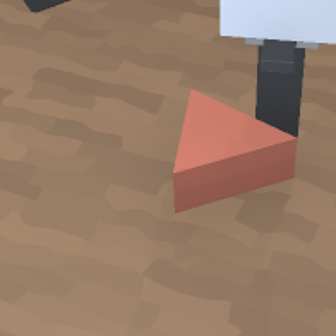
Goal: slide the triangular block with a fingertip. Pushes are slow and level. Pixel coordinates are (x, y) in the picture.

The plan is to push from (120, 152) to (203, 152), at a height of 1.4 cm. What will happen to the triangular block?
It slides along with almost no turn.
